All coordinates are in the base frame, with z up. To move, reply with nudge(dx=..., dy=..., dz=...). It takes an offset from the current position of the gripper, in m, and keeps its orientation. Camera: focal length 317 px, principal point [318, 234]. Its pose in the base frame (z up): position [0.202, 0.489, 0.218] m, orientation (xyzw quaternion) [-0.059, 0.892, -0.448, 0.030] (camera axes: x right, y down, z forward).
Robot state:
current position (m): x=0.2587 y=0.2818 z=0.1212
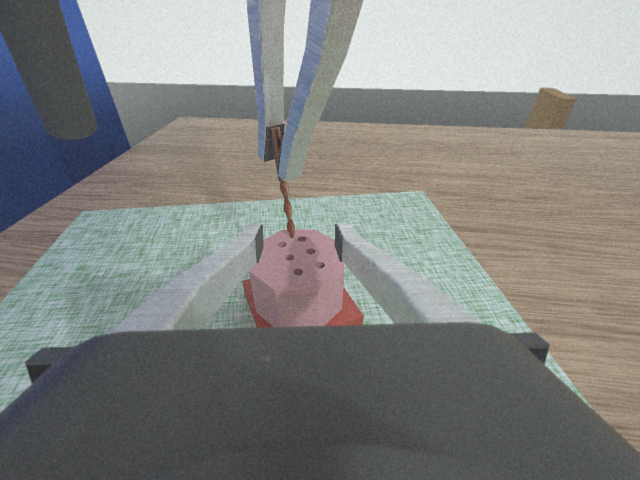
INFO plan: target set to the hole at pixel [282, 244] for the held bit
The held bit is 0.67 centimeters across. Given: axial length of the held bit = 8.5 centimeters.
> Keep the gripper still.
nudge(dx=0.0000, dy=0.0000, dz=0.0000)
